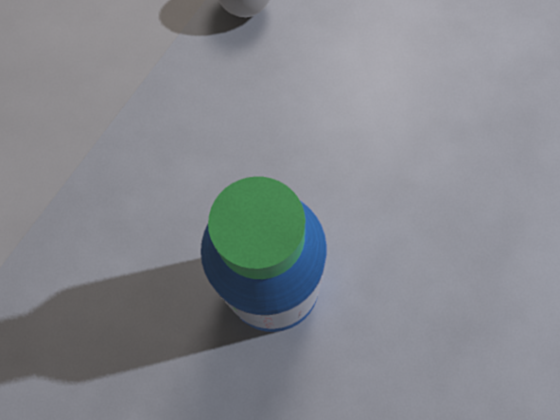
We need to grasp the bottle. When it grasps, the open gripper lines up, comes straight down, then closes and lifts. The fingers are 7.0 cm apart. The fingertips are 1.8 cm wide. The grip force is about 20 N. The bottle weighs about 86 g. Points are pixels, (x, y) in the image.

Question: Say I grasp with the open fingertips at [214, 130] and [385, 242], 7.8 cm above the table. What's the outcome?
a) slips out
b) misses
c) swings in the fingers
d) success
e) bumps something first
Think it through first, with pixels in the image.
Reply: Way in: clear.
The fingers overlap it by 1.8 cm from their tips.
They meet a corner or a slope.
That's too steep for friction to hold.
Answer: a
